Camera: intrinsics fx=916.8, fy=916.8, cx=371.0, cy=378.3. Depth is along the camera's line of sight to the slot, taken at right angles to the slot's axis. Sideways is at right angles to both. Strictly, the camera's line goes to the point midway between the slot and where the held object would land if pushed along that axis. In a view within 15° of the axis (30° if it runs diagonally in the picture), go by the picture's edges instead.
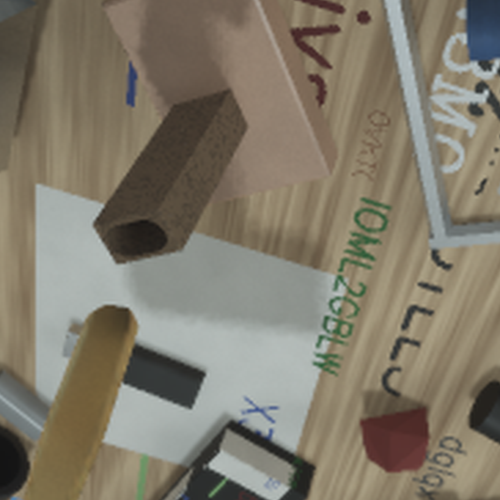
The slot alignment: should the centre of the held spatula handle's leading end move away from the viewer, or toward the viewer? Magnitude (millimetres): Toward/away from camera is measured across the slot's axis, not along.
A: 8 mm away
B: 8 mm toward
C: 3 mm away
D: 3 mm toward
B
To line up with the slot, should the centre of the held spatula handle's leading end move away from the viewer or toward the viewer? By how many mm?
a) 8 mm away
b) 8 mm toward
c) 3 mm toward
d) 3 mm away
b
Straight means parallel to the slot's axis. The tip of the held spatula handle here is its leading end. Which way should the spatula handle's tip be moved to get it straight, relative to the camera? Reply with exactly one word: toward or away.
toward
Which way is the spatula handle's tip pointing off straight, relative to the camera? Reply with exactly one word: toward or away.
away
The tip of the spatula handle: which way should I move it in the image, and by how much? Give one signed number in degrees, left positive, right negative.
-6°
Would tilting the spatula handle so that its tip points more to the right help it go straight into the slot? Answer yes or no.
yes
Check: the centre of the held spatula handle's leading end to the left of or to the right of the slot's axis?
right
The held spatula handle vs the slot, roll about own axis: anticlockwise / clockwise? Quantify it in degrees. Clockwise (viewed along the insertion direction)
clockwise, 31°
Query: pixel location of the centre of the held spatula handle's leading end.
(117, 311)
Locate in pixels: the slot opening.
(136, 238)
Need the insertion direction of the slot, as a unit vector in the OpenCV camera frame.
[0.16, -0.67, 0.72]
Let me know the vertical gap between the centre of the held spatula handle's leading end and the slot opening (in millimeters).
12 mm
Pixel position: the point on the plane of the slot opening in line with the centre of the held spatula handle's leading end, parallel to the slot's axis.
(138, 273)
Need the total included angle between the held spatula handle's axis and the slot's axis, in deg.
9°
